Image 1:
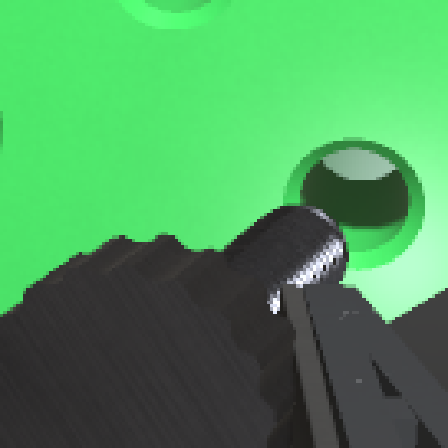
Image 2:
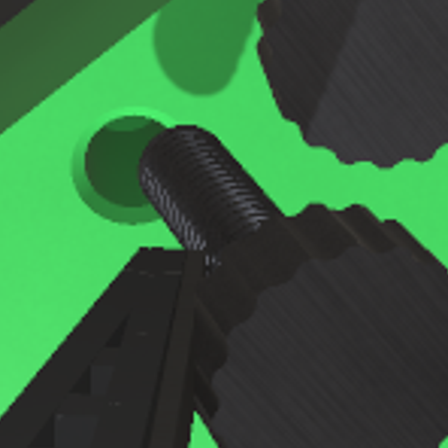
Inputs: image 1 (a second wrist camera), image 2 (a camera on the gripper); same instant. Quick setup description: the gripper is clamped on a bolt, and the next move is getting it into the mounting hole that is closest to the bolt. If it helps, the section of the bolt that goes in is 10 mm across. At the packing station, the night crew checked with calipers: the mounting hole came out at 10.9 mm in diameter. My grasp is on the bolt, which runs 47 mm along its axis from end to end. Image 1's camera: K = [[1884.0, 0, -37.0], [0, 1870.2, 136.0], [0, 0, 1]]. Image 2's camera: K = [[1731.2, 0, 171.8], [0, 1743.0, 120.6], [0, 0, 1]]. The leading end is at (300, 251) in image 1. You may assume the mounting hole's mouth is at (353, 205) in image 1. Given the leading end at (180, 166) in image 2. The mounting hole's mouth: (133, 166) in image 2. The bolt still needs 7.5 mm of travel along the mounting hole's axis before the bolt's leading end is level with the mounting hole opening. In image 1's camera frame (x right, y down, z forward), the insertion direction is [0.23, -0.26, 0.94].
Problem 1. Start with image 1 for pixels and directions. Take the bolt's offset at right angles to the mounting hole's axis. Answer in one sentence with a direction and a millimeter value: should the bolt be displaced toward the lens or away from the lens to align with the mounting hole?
It should be displaced 3.1 mm toward the lens.
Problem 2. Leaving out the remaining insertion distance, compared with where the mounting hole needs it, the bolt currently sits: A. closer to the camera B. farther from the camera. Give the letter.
B
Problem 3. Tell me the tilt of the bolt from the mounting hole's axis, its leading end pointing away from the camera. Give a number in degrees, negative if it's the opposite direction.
0.7
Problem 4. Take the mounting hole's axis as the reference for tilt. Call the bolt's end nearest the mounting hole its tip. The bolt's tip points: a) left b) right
b
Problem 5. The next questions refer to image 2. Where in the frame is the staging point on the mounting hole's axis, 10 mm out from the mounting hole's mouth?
(138, 200)
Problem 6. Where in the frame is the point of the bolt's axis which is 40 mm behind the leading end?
(318, 340)
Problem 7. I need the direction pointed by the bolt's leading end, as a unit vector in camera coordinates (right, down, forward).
[-0.29, -0.34, 0.89]
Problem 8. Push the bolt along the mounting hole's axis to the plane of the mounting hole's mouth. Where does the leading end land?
(175, 142)
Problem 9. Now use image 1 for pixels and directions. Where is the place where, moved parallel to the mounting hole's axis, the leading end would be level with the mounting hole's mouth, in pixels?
(305, 227)
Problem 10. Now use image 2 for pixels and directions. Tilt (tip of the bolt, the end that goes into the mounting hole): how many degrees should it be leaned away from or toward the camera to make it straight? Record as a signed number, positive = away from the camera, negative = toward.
3.8°
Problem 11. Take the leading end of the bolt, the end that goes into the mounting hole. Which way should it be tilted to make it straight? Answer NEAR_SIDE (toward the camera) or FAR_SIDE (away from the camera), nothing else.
FAR_SIDE
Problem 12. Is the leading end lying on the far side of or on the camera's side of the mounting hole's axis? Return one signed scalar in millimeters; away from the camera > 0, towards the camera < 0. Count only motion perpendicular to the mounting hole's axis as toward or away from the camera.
-2.0
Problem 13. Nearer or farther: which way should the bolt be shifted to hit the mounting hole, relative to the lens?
Farther
